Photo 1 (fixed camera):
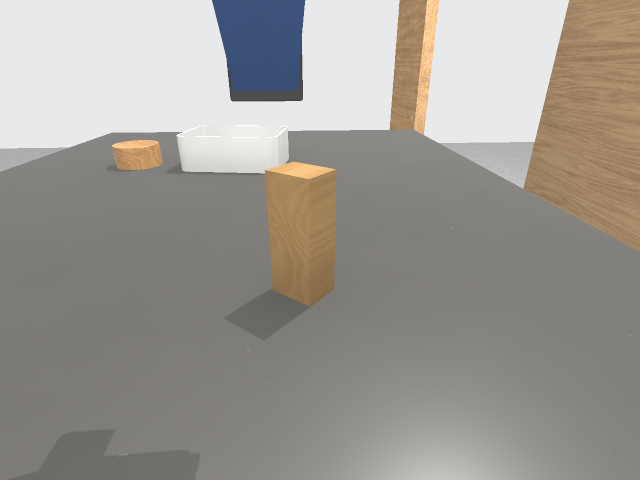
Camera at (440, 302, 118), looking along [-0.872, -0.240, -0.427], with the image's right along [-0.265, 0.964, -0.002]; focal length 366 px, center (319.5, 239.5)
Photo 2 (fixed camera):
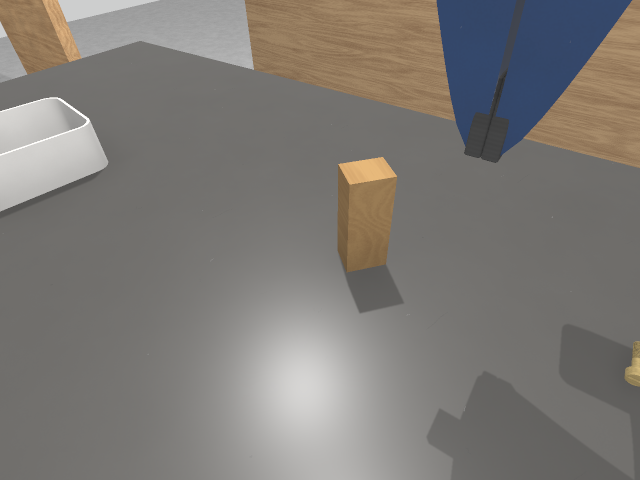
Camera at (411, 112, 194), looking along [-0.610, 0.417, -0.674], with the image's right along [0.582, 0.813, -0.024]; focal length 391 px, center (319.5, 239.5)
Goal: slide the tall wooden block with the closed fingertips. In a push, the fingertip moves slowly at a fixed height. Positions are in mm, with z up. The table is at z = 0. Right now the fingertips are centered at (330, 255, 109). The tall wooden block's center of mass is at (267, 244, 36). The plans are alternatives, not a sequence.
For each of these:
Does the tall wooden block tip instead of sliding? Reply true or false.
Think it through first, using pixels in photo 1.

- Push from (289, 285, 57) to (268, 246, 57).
Center of mass: (302, 234)
Path: (374, 219) to (304, 197)
The push is 57 mm up, and the edge of the base is 14 mm past the center of mass.
Tipping takes table friction over about 0.2, and most tables have more.
Answer: true

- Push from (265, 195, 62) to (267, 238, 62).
Center of mass: (302, 234)
Path: (217, 179) to (288, 186)
The push is 62 mm up, and the edge of the base is 16 mm past the center of mass.
Tipping takes table friction over about 0.3, and most tables have more.
Answer: true
